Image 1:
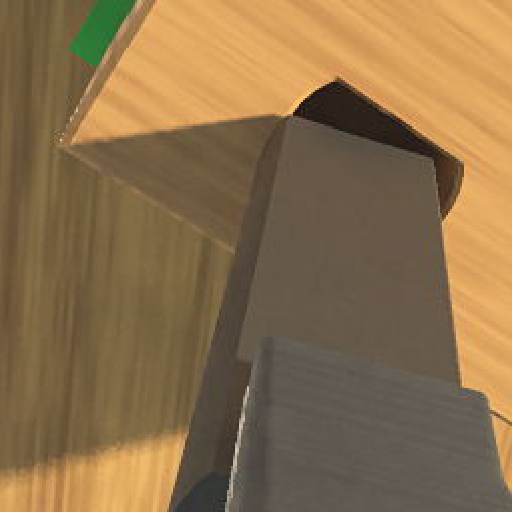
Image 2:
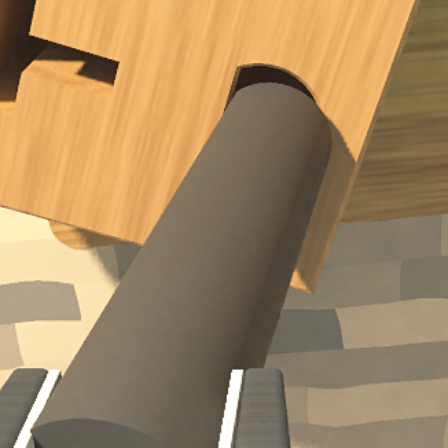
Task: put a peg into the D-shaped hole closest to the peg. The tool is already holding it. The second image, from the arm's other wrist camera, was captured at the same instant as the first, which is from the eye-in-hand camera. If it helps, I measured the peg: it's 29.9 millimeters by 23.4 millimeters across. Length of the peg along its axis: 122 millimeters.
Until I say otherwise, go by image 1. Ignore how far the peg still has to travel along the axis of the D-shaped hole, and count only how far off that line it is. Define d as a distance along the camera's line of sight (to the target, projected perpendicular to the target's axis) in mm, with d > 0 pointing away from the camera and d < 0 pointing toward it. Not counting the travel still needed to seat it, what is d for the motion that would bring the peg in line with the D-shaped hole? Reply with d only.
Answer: -2.5
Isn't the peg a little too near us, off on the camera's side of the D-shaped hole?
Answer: No
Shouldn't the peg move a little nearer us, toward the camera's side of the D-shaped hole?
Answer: Yes
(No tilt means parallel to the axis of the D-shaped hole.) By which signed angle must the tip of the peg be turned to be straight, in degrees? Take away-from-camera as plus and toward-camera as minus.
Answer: -7°
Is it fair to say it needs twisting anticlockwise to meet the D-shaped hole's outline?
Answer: No
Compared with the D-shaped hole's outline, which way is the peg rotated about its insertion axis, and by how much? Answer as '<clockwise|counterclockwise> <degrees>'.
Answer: counterclockwise 18
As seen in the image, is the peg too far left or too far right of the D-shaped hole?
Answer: Too far left
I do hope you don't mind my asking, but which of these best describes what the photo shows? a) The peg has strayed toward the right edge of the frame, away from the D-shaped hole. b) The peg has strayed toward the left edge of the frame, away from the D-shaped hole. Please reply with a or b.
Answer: b
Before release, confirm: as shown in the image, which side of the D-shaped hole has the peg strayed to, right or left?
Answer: Left
